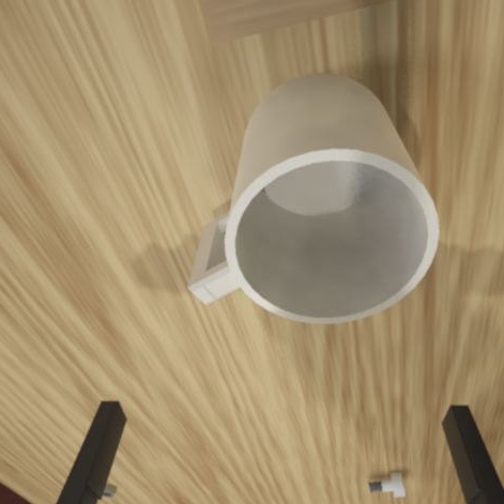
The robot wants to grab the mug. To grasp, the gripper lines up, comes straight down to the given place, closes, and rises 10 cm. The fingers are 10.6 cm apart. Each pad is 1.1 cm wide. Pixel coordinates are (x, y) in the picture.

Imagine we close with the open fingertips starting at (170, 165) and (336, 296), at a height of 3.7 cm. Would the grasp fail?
No.
